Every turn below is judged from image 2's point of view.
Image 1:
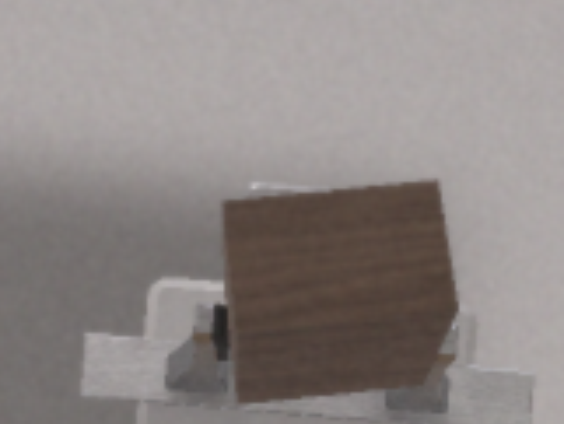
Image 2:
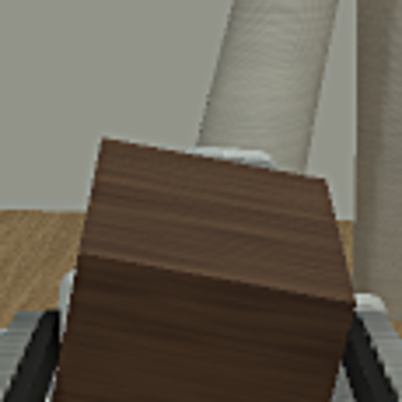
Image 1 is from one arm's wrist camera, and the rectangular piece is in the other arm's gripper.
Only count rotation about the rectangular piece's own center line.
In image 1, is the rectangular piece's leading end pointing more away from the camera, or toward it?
toward
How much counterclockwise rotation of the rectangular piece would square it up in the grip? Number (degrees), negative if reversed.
11
